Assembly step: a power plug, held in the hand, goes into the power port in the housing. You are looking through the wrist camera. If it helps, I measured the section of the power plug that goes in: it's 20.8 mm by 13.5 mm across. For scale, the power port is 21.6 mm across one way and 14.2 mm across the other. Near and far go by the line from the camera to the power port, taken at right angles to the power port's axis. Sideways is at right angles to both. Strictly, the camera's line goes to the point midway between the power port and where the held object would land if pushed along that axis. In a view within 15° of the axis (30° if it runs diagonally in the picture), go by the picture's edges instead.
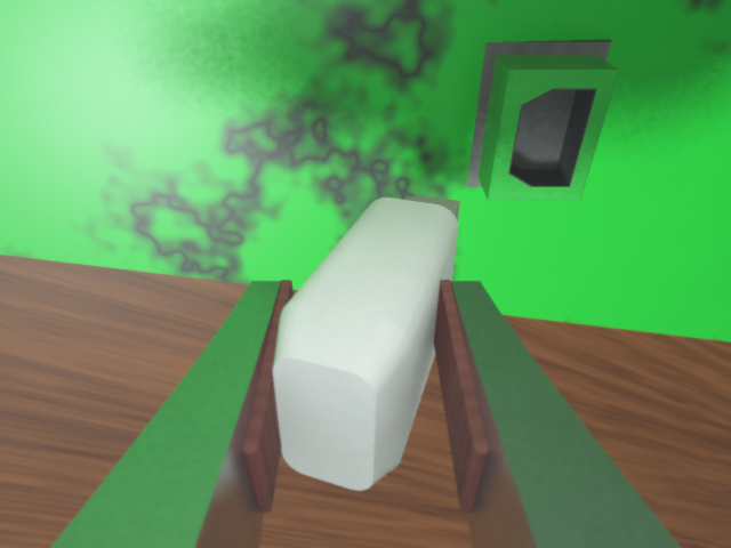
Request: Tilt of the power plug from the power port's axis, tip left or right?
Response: Right

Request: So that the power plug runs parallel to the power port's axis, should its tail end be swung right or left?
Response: Right

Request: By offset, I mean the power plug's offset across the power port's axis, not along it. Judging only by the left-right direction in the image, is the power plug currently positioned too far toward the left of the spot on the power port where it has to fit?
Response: Yes

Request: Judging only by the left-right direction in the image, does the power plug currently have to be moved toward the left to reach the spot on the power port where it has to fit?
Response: No

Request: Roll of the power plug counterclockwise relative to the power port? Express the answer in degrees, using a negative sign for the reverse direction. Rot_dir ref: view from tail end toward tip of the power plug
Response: 0

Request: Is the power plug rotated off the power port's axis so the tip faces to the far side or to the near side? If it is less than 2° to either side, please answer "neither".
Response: Far side

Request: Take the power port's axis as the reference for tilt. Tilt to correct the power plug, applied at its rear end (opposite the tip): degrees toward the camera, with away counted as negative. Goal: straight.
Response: -14°
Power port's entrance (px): (548, 140)
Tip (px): (420, 244)
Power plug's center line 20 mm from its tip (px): (391, 298)
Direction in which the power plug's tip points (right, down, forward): [0.32, -0.49, 0.81]
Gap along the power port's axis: 22.1 mm
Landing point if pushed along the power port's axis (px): (411, 192)
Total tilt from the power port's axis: 19°
